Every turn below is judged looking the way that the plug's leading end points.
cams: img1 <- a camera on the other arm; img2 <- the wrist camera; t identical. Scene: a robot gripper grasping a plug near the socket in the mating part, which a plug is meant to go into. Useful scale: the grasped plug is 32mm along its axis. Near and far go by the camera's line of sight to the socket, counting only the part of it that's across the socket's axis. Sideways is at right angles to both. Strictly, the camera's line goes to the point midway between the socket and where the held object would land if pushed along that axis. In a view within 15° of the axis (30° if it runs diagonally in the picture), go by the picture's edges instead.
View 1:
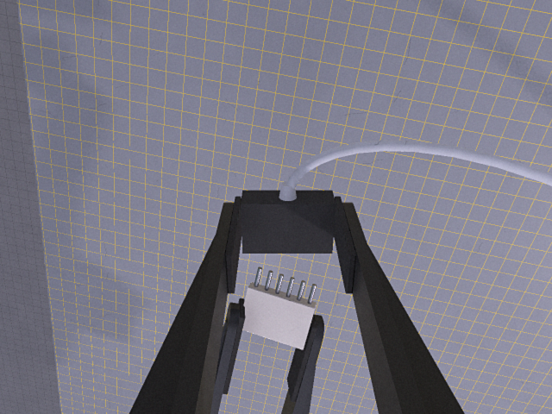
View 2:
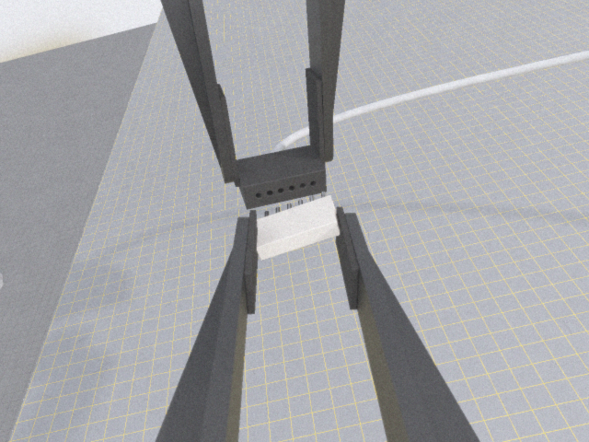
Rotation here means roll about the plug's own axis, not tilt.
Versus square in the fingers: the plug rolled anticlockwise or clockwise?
Anticlockwise

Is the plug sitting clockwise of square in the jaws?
No
